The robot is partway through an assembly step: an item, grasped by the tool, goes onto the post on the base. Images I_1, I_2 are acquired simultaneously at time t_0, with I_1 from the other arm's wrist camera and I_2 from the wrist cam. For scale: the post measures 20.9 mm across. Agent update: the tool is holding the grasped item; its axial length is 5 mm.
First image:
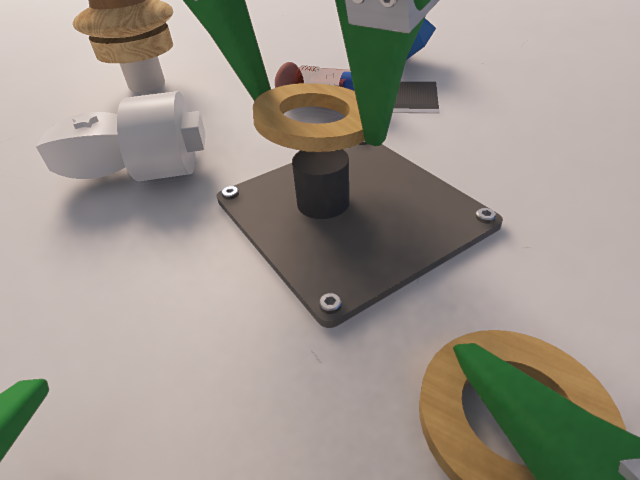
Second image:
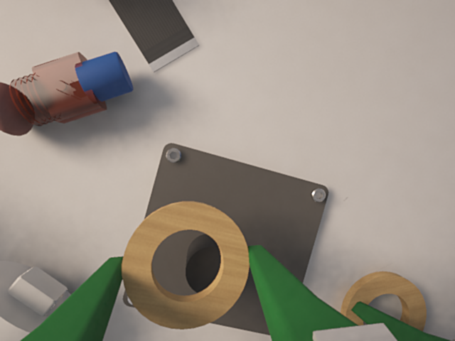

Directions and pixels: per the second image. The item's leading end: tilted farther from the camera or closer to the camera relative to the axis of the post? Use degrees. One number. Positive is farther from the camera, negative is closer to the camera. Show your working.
If it were straight, the item would be seen about 21° from end-on
It's seen about 17° from end-on
Its tail end leans 21 - 17 = 4° closer to the camera, so its leading end points farther from the camera
Final answer: 4

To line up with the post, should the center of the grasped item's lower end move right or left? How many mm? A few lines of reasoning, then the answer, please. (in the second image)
Leading end at (187, 261), post at (210, 271)
Gap along the axis ≈ 8.9 mm
Pushed straight on, it lands at (188, 253)
Its miss has a component of 22.2 px left
Scale that way ≈ 2.45 px/mm
Offset = 22.2 / 2.45 = 9.1 mm
Final answer: Right, 9.1 mm

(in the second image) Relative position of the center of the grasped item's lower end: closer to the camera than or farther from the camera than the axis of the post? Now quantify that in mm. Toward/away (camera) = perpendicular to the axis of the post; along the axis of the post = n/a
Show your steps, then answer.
The second image: leading end at (187, 261), post at (210, 271)
The first image: leading end at (314, 121), post at (320, 159)
Let g be the gap along the axis, d the offset away from the second image's camera, and s the offset to the right in the second image
s ≈ -9.1 mm
In the second image it looks -5.1 mm out along the axis: 0.39 g + 0.92 d + 0.09 s = -5.1
In the first image it looks 14.0 mm out along the axis: 0.86 g - 0.39 d - 0.34 s = 14.0
Solving: g = 8.9 mm, d = -8.4 mm
Final answer: Closer, 8.4 mm

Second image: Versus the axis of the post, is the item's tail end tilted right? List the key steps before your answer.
Leading end at (187, 261)
10 mm back along its center line: (188, 269)
If it were straight, that would be at (186, 272)
The difference has a component of 2.3 px right
At about 2.96 px/mm, that's 2.3 / 2.96 = 0.8 mm
Its tail end leans asin(0.8 / 10) = 5° that way, so its leading end points left
Final answer: Yes
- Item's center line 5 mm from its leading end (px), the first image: (314, 108)
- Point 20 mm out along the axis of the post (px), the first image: (316, 107)
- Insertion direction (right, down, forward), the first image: [0.06, 0.74, 0.67]
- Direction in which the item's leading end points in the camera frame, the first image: [-0.04, 0.75, 0.66]
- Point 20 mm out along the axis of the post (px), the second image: (213, 295)
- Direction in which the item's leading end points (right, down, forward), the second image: [-0.19, 0.02, 0.98]
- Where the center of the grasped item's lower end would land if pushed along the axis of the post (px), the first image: (315, 142)

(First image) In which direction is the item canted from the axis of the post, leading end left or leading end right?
Left

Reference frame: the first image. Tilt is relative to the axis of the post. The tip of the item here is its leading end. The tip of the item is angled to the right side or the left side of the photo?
It is angled to the left side.

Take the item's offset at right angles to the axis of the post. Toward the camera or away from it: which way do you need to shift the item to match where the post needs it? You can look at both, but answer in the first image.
Toward

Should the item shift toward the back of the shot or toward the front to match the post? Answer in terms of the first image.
Toward the front
